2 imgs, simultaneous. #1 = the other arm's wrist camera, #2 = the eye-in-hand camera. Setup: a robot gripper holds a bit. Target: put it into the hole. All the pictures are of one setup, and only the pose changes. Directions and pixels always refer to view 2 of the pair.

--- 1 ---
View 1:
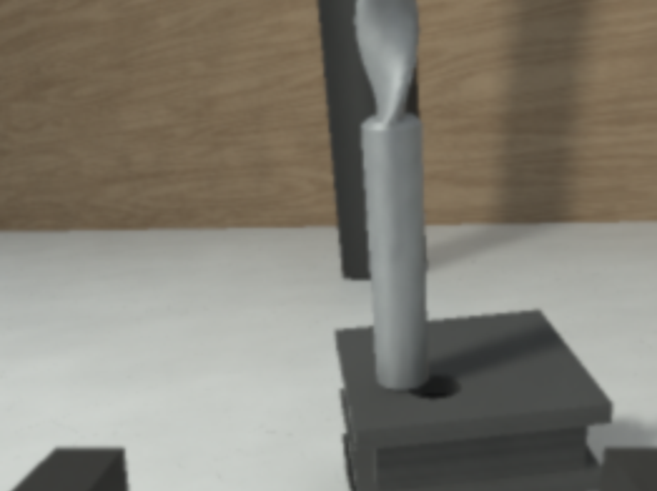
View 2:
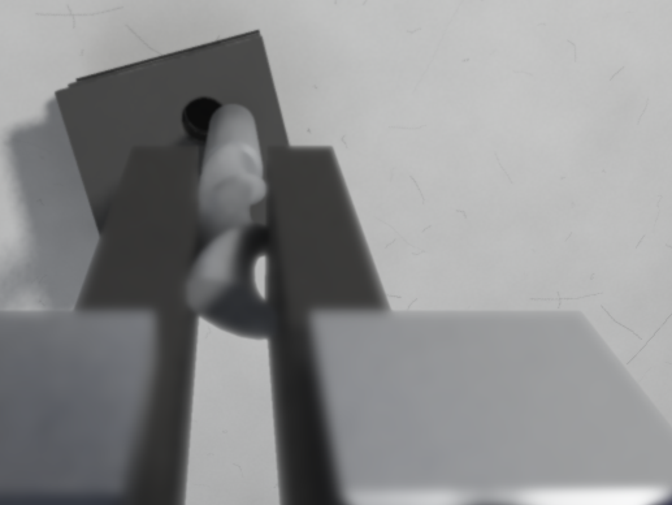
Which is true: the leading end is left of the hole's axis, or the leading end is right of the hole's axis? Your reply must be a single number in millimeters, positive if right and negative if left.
+6.1
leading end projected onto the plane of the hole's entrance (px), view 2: x=232, y=125

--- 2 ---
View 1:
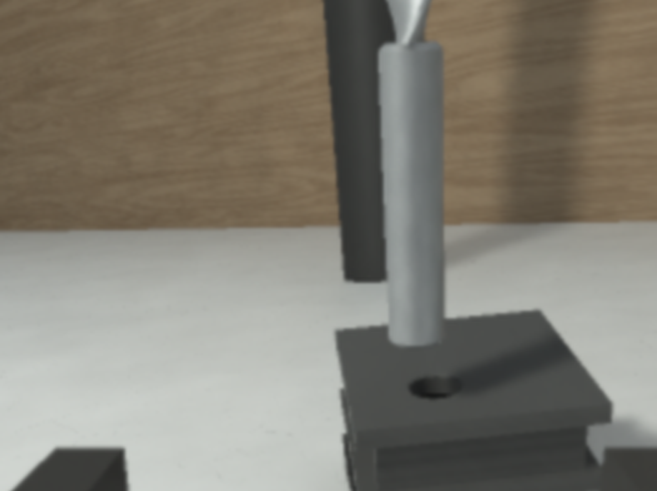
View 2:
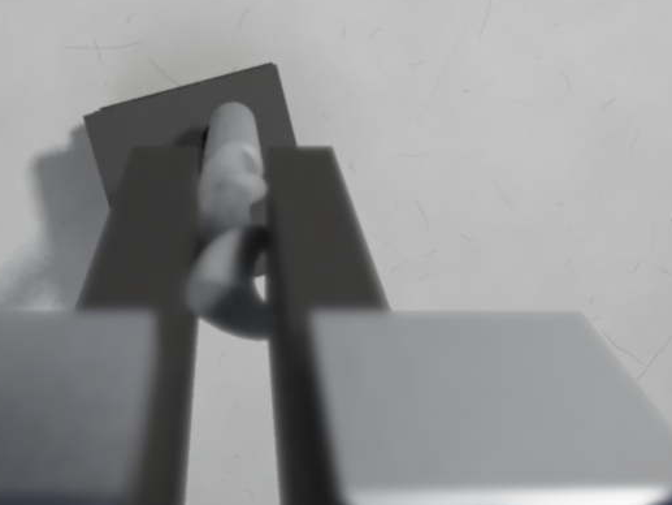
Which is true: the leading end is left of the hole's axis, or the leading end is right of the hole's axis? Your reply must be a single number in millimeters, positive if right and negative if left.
+2.4
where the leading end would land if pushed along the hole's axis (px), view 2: x=232, y=120

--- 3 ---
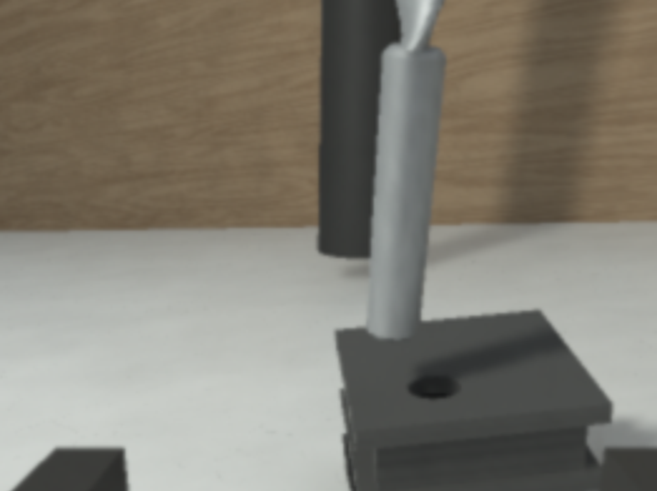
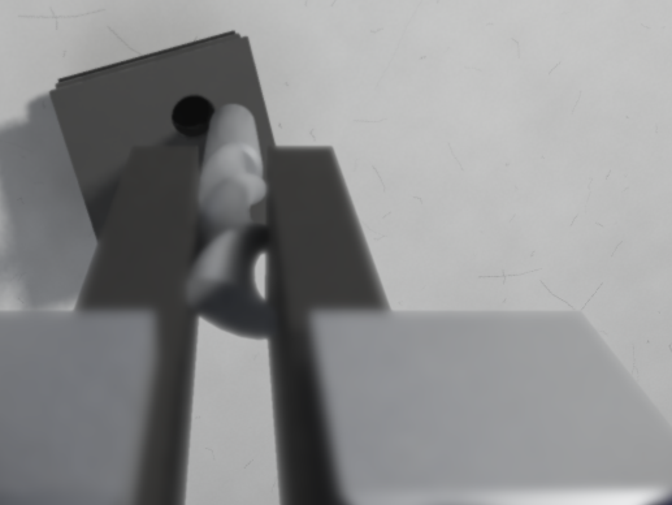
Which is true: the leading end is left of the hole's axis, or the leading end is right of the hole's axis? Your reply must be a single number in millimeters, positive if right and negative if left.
+7.6
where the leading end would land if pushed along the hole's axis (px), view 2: x=226, y=118

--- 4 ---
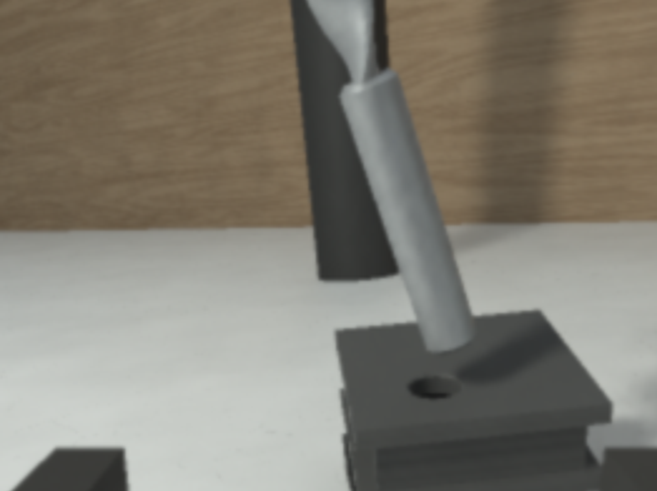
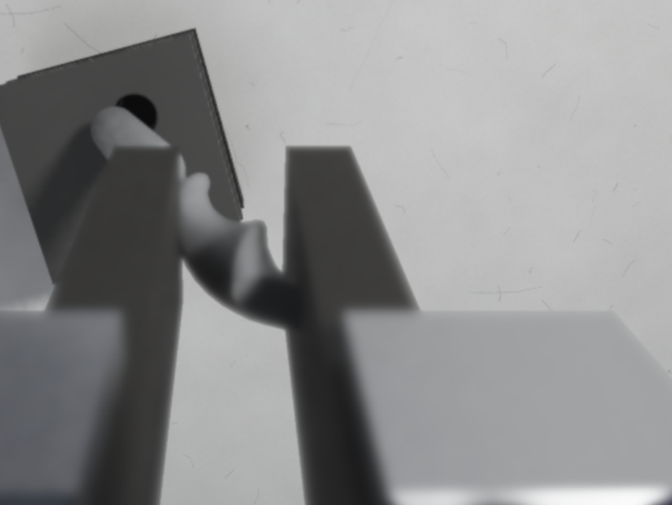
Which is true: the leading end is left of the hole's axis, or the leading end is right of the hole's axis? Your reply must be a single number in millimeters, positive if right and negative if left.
-3.4
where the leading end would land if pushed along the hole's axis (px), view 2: x=118, y=123
